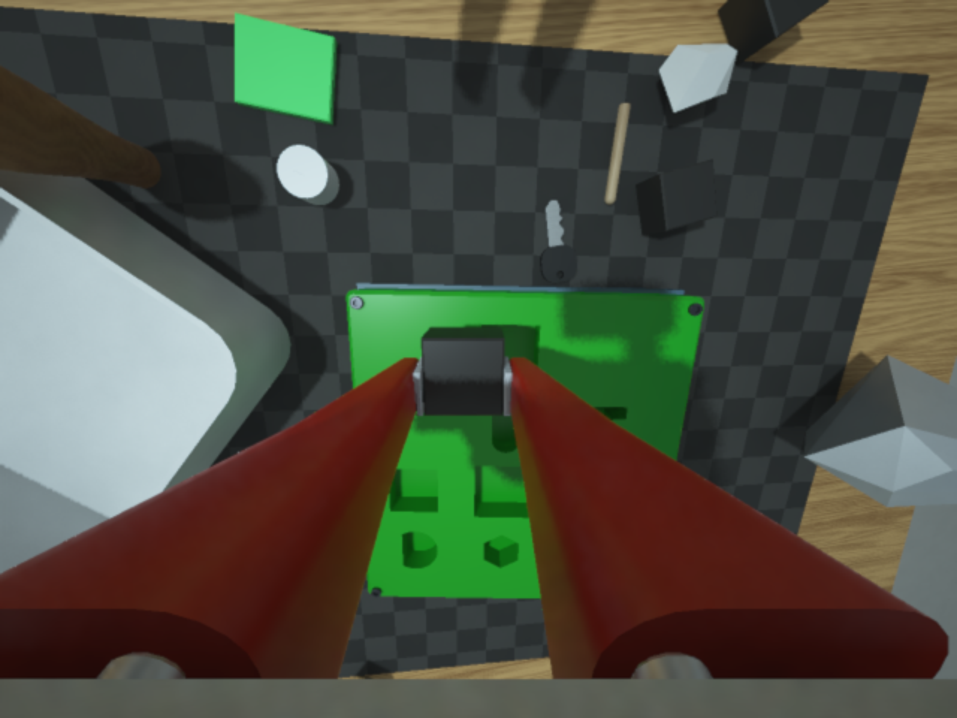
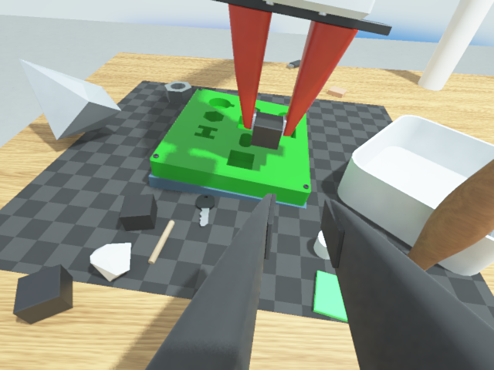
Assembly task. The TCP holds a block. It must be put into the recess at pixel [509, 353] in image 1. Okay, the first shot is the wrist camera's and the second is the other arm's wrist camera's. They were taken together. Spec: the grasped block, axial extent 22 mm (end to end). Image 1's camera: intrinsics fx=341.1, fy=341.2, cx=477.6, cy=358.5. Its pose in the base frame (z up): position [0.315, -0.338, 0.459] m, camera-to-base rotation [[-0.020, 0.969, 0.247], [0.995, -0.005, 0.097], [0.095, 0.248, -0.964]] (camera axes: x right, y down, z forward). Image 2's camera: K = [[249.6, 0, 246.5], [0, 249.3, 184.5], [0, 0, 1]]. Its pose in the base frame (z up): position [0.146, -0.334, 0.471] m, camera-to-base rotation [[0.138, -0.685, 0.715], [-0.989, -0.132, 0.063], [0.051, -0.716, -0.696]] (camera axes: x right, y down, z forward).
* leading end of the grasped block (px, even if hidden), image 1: (465, 360)
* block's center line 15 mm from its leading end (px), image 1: (464, 372)
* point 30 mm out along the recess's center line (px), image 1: (516, 371)
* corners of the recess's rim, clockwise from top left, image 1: (481, 324), (540, 325), (536, 381), (480, 380)
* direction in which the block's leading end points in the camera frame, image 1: [0.00, -0.25, 0.97]
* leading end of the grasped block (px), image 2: (264, 140)
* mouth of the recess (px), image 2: (240, 159)
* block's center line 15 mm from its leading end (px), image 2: (267, 126)
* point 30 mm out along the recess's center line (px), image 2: (244, 135)
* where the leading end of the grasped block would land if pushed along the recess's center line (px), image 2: (258, 165)
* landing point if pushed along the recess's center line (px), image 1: (468, 343)

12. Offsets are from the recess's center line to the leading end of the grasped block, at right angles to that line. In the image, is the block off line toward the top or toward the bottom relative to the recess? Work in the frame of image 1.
Toward the top

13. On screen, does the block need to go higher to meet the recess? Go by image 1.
No

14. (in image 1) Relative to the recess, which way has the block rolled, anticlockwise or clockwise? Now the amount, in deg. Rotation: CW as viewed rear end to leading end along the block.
anticlockwise, 1°

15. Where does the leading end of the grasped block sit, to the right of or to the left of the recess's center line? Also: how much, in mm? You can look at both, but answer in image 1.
left, 19 mm

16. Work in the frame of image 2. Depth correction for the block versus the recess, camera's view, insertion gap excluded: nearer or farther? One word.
farther

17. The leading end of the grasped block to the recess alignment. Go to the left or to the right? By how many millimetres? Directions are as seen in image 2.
left, 19 mm

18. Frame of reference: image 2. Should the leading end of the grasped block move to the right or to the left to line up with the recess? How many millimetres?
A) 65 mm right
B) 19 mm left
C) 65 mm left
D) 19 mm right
B
